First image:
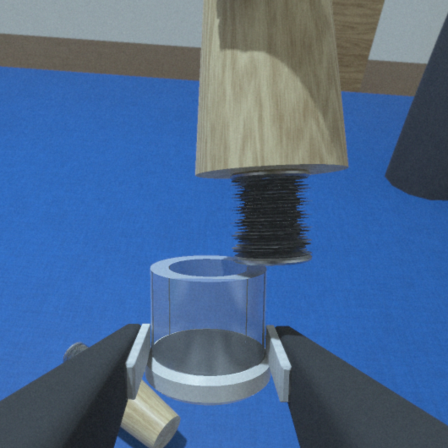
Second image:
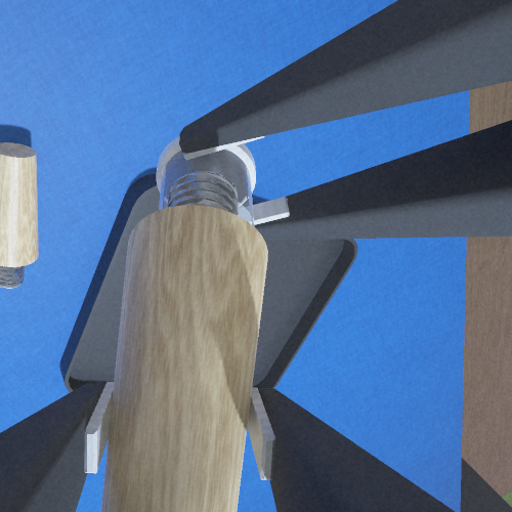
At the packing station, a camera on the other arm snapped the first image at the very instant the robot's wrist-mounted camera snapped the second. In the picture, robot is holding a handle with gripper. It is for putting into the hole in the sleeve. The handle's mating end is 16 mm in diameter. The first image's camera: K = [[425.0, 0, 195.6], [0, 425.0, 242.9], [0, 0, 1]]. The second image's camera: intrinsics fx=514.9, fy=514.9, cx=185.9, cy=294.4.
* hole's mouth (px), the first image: (208, 266)
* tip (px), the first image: (271, 260)
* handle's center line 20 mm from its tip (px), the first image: (269, 158)
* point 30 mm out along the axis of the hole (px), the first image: (209, 117)
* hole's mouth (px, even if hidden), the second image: (205, 230)
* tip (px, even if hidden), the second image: (204, 195)
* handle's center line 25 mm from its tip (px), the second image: (194, 285)
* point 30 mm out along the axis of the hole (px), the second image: (204, 330)
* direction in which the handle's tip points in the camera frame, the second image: [0.10, -0.82, 0.56]
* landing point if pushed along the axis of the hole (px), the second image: (204, 189)
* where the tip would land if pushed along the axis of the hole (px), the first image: (271, 272)

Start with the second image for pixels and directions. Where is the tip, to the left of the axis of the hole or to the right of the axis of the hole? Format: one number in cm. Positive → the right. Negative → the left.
0.0

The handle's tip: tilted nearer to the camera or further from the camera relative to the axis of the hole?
nearer

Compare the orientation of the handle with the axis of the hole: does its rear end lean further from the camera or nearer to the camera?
further

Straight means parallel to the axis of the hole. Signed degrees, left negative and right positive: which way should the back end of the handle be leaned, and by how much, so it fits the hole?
+4°

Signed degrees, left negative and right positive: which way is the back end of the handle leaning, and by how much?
-4°

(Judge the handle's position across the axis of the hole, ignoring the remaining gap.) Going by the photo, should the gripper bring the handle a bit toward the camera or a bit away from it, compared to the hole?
A bit away from the camera, 13 mm.

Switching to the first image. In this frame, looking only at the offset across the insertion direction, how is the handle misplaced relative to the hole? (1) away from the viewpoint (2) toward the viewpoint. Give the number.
2
